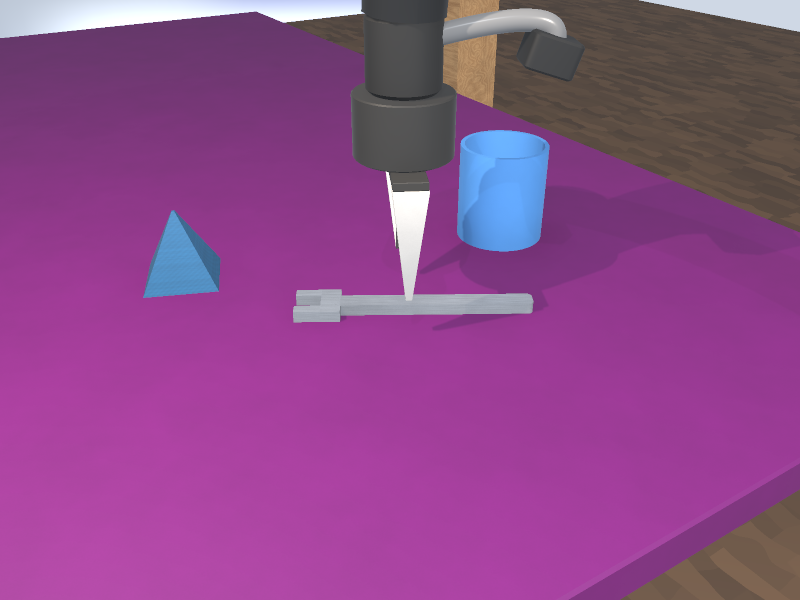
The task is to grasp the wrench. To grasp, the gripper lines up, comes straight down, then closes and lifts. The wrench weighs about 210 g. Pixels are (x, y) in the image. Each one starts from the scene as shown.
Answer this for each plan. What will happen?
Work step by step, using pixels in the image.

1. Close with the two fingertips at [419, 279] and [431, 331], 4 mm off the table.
Way in: clear.
The fingers overlap it by 4 mm from their tips.
Width at the pads: 14 mm
Once gripped, the pads press on it head-on.
Weight: about 210 g
Center of mass: [403, 304], 17 mm horizontally from the middle of where it's gripped
The pads can hold that.
Answer: It's held firmly, and lifts cleanly.

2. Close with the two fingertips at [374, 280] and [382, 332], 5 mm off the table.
Way in: clear.
The fingers overlap it by 4 mm from their tips.
Width at the pads: 14 mm
Once gripped, the pads press on it head-on.
Weight: about 210 g
Center of mass: [403, 304], 19 mm horizontally from the middle of where it's gripped
The pads can hold that.
Answer: It's held firmly, and lifts cleanly.

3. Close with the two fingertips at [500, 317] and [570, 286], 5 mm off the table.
Way in: clear.
The fingers overlap it by 4 mm from their tips.
They only catch its edge, so the first finger pushes it aside.
Answer: A finger catches its edge, and pushes it aside.
